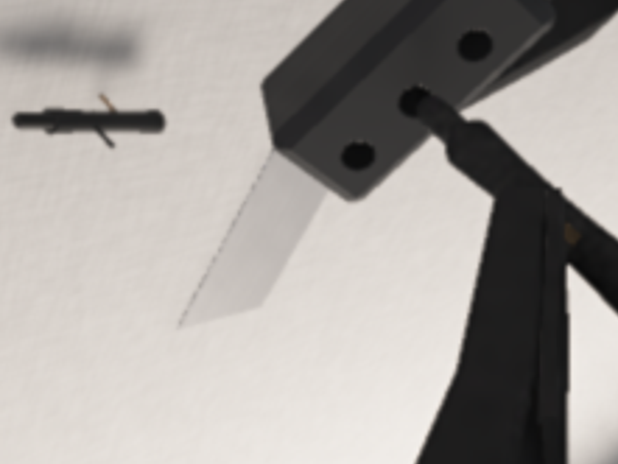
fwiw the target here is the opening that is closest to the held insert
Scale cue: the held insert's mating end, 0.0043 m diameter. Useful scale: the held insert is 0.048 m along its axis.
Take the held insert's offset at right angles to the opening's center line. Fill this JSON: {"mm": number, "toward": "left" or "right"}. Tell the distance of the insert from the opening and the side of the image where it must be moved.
{"mm": 1, "toward": "left"}

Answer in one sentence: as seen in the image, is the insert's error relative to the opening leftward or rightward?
Its error is rightward.

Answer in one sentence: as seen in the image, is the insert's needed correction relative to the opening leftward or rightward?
Its needed correction is leftward.

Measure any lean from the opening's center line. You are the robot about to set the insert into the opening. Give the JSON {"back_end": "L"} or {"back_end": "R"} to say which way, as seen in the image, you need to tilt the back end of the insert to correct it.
{"back_end": "L"}

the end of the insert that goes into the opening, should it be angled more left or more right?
right

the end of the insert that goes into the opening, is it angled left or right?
left
